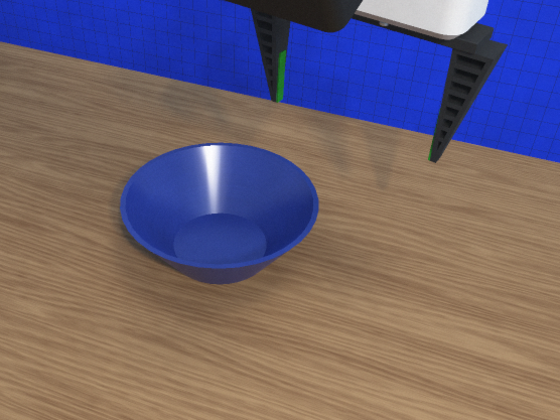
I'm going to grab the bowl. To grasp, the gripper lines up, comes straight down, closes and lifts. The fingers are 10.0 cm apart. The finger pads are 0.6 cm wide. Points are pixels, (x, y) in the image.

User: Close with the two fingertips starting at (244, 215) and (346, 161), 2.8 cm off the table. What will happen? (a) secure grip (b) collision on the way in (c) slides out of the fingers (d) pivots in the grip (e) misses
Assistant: d
